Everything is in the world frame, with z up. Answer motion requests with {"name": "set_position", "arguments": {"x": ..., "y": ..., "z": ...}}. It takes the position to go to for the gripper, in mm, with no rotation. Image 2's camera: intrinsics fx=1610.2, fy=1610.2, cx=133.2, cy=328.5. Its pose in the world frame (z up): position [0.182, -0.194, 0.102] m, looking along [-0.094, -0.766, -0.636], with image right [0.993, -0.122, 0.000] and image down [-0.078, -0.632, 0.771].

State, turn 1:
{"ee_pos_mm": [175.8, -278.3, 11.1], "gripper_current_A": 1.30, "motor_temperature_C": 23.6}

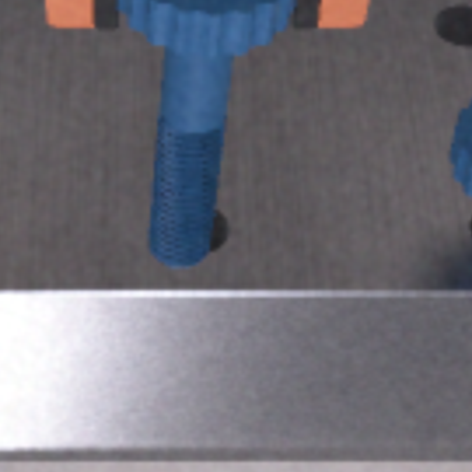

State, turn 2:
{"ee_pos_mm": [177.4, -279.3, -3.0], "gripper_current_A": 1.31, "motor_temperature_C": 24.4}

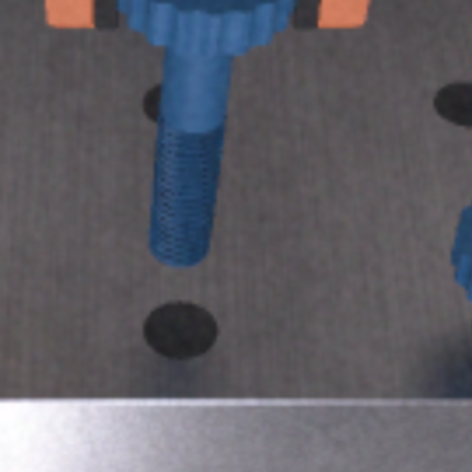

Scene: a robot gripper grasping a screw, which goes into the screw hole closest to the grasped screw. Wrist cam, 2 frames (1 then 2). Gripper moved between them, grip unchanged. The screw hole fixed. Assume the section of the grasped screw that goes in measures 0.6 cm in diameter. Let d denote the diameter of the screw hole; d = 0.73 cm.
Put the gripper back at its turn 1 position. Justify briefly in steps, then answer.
Now at [177.4, -279.3, -3.0]
Move by [-1.6, 1.0, 14.1]
x: 177.4 - 1.6 = 175.8
y: -279.3 + 1.0 = -278.3
z: -3.0 + 14.1 = 11.1
=> {"name": "set_position", "arguments": {"x": 175.8, "y": -278.3, "z": 11.1}}
